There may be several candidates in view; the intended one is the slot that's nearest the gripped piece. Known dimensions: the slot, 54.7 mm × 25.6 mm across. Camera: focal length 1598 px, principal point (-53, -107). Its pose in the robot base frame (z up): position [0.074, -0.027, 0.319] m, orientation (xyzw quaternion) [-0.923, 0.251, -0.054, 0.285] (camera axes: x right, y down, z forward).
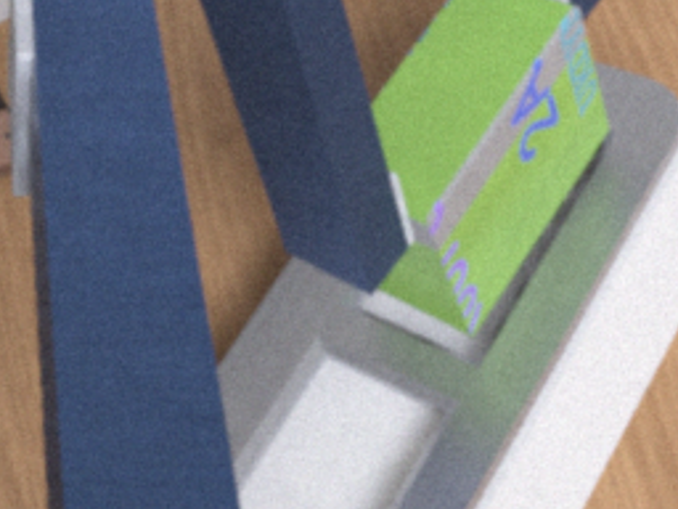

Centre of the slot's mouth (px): (479, 217)
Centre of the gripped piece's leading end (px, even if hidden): (490, 209)
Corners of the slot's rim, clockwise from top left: (483, 96), (603, 137), (474, 354), (352, 299)
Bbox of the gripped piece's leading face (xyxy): [375, 95, 604, 334]
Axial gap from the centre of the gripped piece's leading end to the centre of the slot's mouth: 3.2 mm
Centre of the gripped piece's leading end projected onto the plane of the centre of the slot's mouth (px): (492, 218)
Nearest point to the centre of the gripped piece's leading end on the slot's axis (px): (476, 208)
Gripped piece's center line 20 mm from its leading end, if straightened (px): (475, 147)

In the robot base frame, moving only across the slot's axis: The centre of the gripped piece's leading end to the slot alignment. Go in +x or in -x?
-x

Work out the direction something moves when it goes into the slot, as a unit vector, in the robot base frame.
[0.15, -0.36, -0.92]

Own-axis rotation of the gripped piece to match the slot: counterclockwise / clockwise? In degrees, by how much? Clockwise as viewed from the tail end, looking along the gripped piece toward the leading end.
4° counterclockwise

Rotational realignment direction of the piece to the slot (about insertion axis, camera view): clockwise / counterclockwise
counterclockwise

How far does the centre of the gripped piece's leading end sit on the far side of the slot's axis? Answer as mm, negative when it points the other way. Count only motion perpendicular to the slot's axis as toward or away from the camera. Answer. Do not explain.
-0.8

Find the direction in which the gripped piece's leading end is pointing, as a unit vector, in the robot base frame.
[0.21, -0.36, -0.91]

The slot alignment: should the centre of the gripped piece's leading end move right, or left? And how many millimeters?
2.4 mm left

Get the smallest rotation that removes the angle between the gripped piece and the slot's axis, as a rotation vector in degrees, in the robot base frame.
[0, 3, -1]

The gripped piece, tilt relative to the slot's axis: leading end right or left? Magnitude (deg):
3° right

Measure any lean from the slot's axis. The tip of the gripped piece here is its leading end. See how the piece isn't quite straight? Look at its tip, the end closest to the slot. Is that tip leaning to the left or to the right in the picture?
Right
